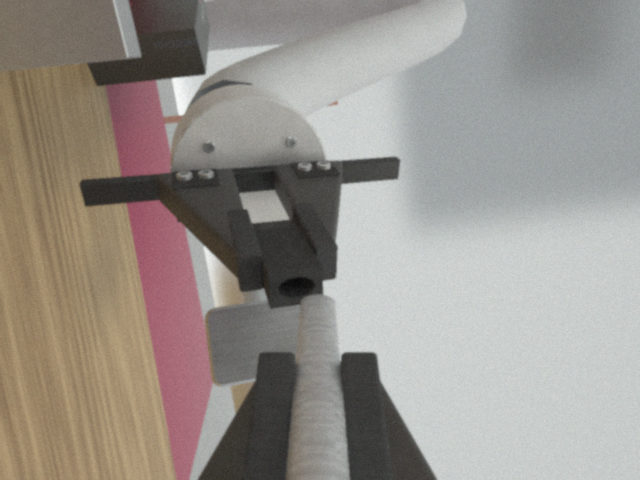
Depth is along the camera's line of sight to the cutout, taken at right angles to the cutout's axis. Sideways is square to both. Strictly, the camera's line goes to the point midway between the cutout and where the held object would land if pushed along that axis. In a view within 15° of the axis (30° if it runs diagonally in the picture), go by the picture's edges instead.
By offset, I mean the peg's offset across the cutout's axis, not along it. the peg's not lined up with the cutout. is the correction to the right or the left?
to the left

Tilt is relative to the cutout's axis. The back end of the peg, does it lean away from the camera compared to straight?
No

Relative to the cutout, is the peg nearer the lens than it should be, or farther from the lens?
Farther

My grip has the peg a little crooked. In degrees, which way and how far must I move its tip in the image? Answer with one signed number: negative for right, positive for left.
13°
